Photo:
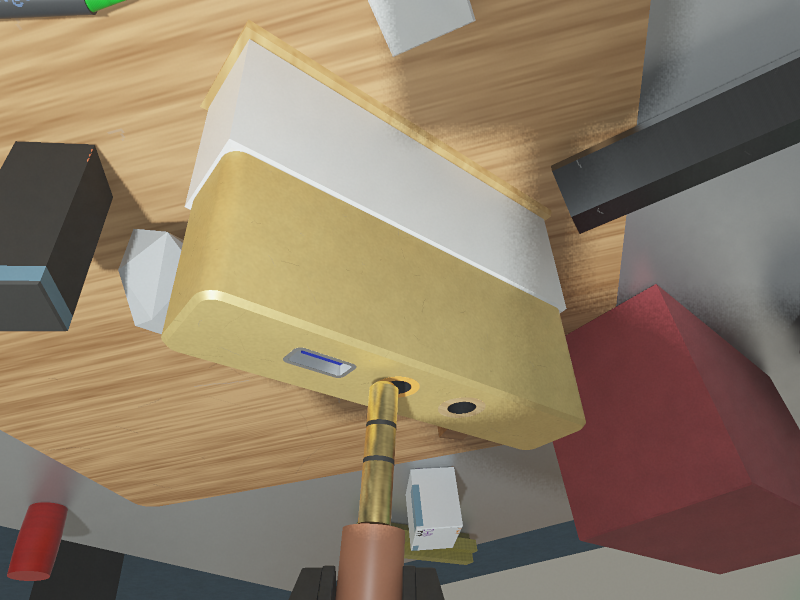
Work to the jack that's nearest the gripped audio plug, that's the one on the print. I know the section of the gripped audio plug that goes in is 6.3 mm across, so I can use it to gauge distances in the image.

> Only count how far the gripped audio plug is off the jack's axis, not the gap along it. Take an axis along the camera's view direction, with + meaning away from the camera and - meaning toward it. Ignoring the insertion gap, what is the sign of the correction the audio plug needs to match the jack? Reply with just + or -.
+
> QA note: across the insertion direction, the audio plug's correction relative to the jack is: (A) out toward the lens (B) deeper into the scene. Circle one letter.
B
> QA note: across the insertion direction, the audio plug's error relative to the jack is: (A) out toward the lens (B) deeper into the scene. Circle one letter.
A
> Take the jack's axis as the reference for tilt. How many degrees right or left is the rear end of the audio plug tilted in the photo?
5° left.
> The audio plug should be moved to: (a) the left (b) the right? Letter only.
b
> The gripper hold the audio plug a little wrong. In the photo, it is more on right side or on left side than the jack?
Left side
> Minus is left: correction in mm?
2.8 mm
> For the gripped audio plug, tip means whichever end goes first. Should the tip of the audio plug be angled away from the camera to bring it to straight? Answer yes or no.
yes
